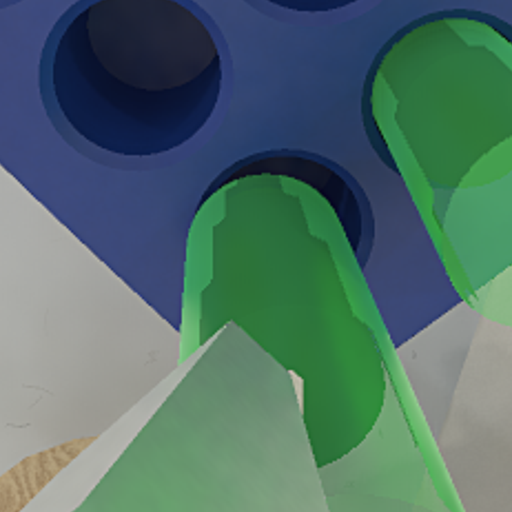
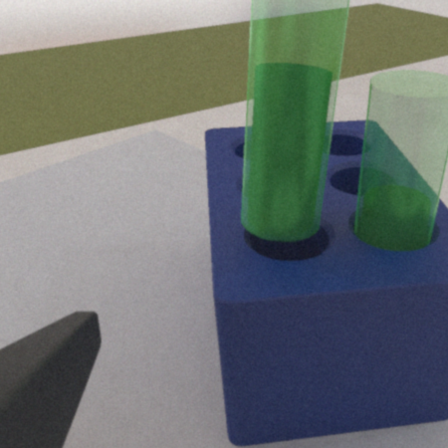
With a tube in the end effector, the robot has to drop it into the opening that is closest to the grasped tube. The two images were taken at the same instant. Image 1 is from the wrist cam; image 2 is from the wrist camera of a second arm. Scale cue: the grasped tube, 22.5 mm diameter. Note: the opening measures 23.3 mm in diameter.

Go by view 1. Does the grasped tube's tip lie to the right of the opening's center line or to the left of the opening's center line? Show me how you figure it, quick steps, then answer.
Tip at (265, 248), opening at (283, 235)
Gap along the axis ≈ 2.6 mm
Pushed straight in, it lands at (264, 240)
Its miss has a component of 19.5 px to the left
Scale that way ≈ 6.87 px/mm
Offset = 19.5 / 6.87 = 2.8 mm
Final answer: left
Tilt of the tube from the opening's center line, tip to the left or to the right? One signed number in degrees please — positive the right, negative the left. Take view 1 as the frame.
-2
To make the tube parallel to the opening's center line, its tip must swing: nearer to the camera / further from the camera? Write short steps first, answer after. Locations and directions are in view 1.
If it were straight, the tube would be seen about 27° from end-on
It's seen about 20° from end-on
Its tail end leans 27 - 20 = 7° nearer to the camera, so its tip points further from the camera
Final answer: nearer
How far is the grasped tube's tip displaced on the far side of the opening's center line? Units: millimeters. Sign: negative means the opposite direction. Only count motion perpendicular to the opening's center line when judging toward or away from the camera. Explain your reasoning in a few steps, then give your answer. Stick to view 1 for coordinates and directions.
View 1: tip at (265, 248), opening at (283, 235)
View 2: tip at (279, 224), opening at (289, 233)
Let g be the gap along the axis, d the offset away from view 1's camera, and s the offset to the right in view 1
s ≈ -2.8 mm
In view 1 it looks 1.6 mm out along the axis: 0.44 g + 0.9 d + 0.02 s = 1.6
In view 2 it looks 2.6 mm out along the axis: 0.83 g - 0.5 d - 0.23 s = 2.6
Solving: g = 2.7 mm, d = 0.5 mm
Final answer: 0.5
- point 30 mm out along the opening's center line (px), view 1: (299, 347)
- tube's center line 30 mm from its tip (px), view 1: (280, 338)
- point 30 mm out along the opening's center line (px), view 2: (291, 135)
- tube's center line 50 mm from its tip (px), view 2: (297, 38)
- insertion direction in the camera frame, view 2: [0.00, 0.81, 0.58]
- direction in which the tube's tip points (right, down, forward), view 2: [-0.08, 0.86, 0.50]
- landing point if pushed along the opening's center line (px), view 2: (279, 232)
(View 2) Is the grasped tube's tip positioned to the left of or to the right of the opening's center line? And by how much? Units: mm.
left, 2.8 mm
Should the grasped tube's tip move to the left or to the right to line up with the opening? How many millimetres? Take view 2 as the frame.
right, 2.8 mm
